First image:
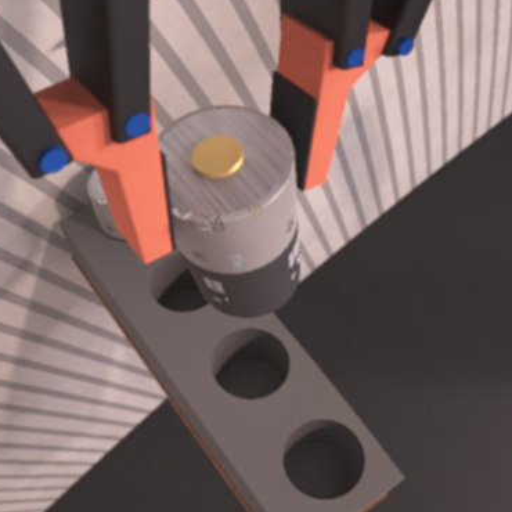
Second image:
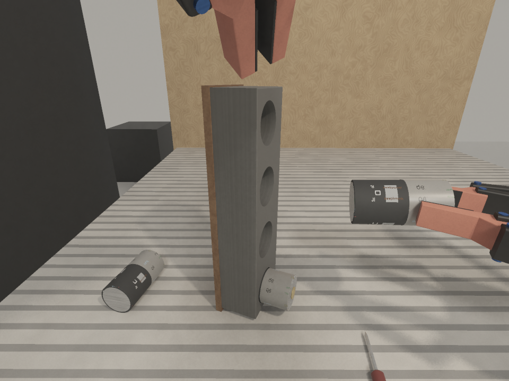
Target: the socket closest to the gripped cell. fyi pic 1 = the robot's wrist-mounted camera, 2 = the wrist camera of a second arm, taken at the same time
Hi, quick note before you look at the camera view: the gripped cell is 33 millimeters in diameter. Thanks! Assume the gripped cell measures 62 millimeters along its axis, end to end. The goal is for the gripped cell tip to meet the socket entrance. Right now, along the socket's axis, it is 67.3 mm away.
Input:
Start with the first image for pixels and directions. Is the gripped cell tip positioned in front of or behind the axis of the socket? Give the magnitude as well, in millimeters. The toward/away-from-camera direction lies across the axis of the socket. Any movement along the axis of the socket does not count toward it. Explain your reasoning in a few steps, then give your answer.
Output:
The first image: tip at (248, 270), socket at (250, 362)
The second image: tip at (351, 201), socket at (267, 186)
Let g be the gap along the axis, d the offset away from the first image's camera, and s the offset to the right in the first image
s ≈ -0.9 mm
In the first image it looks 29.6 mm out along the axis: 0.42 g + 0.91 d = 29.6
In the second image it looks 64.0 mm out along the axis: 0.95 g - 0.07 d - 0.31 s = 64.0
Solving: g = 67.2 mm, d = 1.5 mm
Answer: 1.5 mm behind
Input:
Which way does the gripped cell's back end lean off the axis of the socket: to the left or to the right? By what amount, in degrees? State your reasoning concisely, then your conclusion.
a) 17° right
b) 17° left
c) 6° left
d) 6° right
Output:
Tip at (248, 270)
50 mm back along its center line: (224, 184)
If it were straight, that would be at (247, 156)
The difference has a component of 22.2 px to the left
At about 4.23 px/mm, that's 22.2 / 4.23 = 5.2 mm
Its back end leans asin(5.2 / 50) = 6° that way, so its tip points to the right
Answer: c
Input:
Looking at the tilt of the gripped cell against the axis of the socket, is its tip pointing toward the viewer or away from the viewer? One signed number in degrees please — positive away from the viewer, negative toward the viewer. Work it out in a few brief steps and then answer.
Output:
Tip at (248, 270)
50 mm back along its center line: (224, 184)
If it were straight, that would be at (247, 156)
The difference has a component of 25.1 px toward the viewer
At about 2.85 px/mm, that's 25.1 / 2.85 = 8.8 mm
Its back end leans asin(8.8 / 50) = 10° that way, so its tip points away from the viewer
Answer: +10
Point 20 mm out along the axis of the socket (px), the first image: (250, 341)
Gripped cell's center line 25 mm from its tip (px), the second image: (387, 202)
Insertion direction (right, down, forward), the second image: [-0.92, -0.15, 0.36]
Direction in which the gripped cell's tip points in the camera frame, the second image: [-0.97, -0.01, 0.22]
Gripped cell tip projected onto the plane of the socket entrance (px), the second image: (267, 188)
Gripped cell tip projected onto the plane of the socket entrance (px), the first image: (248, 359)
